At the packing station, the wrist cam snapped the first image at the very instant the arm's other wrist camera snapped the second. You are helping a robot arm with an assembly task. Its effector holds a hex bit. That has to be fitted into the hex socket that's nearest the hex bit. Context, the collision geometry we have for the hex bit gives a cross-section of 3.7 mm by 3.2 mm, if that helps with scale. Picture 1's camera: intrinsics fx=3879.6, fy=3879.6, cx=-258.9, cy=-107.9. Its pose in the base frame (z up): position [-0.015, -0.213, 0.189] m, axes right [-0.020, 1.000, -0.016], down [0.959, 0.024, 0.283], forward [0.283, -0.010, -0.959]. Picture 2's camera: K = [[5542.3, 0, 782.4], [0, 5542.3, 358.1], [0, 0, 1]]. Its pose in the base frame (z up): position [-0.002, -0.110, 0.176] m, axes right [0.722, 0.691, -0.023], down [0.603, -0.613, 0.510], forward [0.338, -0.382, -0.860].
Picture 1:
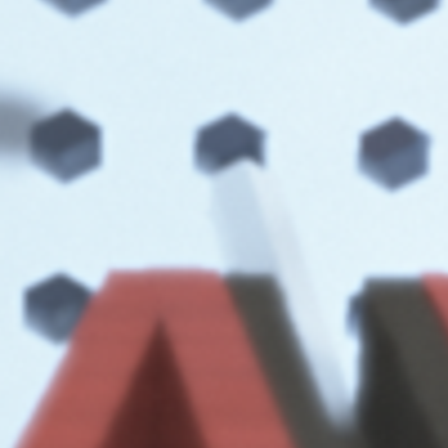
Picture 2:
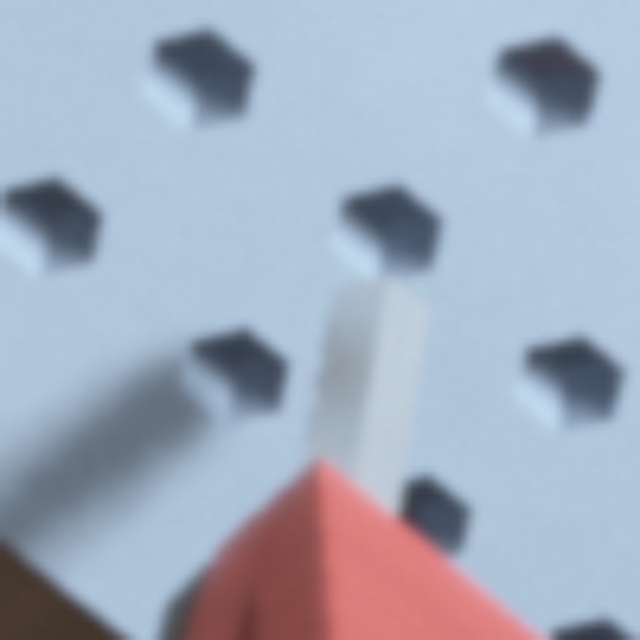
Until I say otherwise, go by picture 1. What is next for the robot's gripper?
It's lined up and straight, so slide it straight in.

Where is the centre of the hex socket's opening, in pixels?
[229, 150]

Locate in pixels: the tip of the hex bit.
[243, 193]

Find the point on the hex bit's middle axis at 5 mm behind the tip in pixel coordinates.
[254, 231]

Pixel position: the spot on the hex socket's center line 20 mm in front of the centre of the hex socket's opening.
[276, 305]

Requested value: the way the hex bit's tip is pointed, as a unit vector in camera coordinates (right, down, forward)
[0.02, -0.28, 0.96]

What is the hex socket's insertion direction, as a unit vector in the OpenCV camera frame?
[0.02, -0.28, 0.96]

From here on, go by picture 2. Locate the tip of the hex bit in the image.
[378, 316]

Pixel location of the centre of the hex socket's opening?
[387, 233]

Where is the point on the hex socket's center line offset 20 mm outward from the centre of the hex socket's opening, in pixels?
[334, 542]

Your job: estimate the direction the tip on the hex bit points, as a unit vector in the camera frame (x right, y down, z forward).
[0.02, -0.51, 0.86]

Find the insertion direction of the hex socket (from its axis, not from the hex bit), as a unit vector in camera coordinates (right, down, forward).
[0.02, -0.51, 0.86]

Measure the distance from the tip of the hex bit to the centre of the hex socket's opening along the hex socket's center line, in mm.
5.6 mm

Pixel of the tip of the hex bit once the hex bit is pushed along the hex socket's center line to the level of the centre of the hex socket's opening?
[392, 235]

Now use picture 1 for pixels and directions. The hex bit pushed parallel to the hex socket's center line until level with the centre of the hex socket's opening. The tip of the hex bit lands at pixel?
[231, 153]
